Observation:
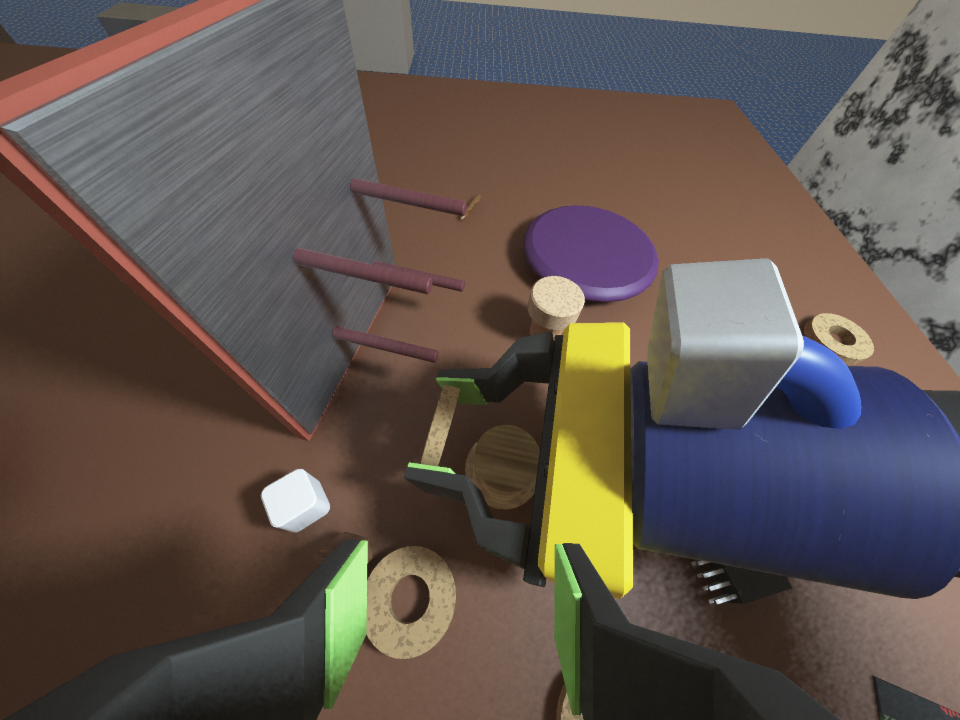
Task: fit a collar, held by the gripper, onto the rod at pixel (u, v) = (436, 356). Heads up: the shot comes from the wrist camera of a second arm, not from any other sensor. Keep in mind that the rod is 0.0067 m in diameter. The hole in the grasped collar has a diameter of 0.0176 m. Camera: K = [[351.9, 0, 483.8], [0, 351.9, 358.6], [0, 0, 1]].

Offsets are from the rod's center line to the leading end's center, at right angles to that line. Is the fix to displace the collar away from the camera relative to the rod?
Yes

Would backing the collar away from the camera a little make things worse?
No

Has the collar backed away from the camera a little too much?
No

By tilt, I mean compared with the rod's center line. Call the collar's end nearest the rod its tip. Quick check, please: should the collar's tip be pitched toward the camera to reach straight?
No

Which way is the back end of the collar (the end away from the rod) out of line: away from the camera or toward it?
Away from the camera

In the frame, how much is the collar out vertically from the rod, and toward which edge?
33.0 mm, toward the bottom edge

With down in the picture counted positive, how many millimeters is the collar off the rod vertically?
33.0 mm

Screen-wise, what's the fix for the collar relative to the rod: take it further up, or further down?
Take it further up on the screen.

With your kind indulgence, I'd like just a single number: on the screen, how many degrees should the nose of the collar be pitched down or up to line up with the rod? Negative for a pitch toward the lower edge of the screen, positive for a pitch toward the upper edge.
-2°

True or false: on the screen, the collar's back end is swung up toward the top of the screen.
False

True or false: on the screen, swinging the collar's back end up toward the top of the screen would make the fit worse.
False
